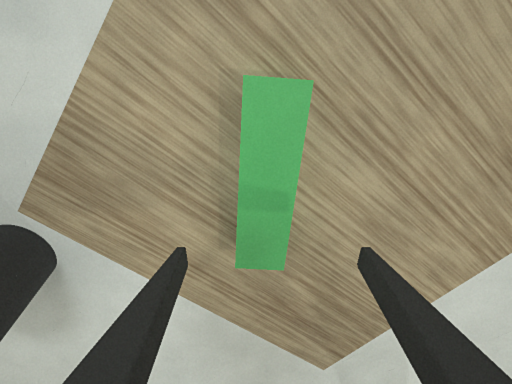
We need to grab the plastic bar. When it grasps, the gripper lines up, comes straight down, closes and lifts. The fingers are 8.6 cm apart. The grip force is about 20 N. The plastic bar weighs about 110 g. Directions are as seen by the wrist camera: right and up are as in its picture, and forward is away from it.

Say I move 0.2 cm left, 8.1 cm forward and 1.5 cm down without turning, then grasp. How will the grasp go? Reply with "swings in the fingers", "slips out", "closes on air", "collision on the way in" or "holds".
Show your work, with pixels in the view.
Open fingertips: [212, 247] and [315, 247]
Their height above the table: 0.4 cm
Way in: clear.
The fingers overlap it by 1.8 cm from their tips.
Width at the pads: 3.8 cm
Once gripped, the pads press on it head-on.
Weight: about 110 g
Center of mass: [266, 184], 6.3 cm horizontally from the middle of where it's gripped
The pads can hold that.
Answer: holds

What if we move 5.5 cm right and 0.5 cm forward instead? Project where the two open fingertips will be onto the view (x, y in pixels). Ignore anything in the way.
[296, 253] and [460, 253]

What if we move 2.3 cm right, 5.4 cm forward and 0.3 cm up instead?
[240, 232] and [358, 232]

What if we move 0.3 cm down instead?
[187, 261] and [358, 261]

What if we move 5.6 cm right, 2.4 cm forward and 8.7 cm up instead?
[291, 100] and [433, 101]

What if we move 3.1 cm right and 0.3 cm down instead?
[250, 261] and [421, 261]

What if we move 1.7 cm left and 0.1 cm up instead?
[152, 253] and [324, 253]

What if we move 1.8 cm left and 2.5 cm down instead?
[151, 306] and [323, 306]

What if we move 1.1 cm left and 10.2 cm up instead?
[165, 51] and [337, 53]
